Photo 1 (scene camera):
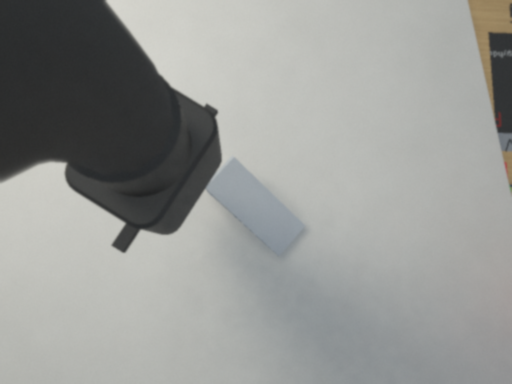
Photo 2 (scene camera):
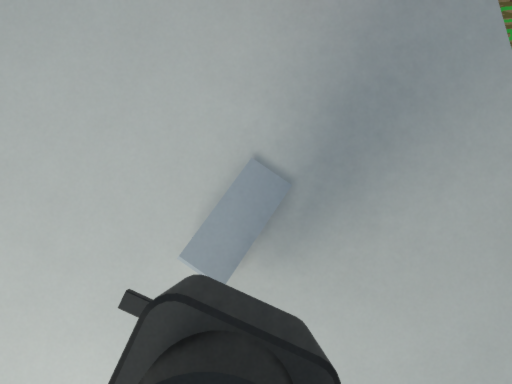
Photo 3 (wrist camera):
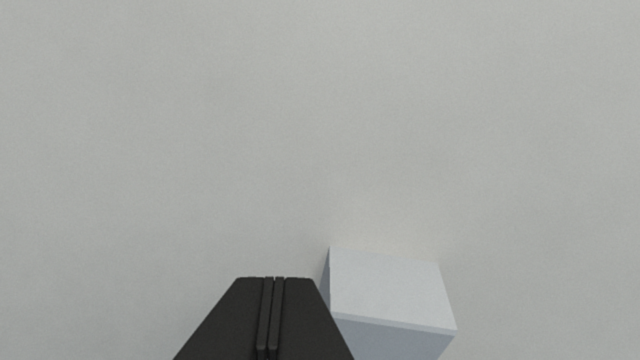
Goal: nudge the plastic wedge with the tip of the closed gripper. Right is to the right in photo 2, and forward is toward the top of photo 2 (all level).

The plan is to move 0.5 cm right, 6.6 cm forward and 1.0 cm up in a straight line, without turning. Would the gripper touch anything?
No.
